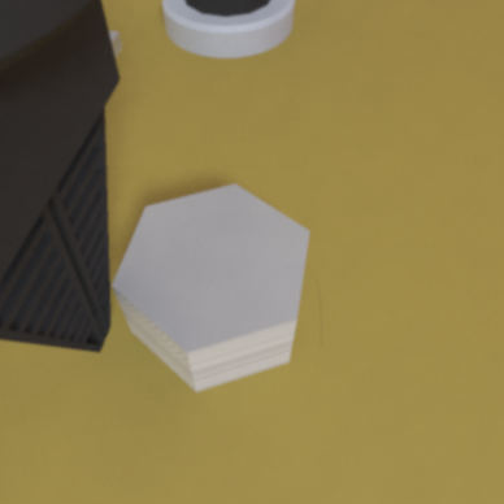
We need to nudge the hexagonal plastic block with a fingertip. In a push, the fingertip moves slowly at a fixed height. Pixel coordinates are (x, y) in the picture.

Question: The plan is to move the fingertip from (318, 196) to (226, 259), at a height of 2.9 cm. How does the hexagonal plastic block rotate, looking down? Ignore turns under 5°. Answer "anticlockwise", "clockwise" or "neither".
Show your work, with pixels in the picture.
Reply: In the picture, it goes mostly left.
The center of mass is at (216, 283). Projected to the push's height, it's at (215, 267).
The push's line passes through the center of mass.
Pushing left, through the center of mass, slides it with almost no turn.
Answer: neither
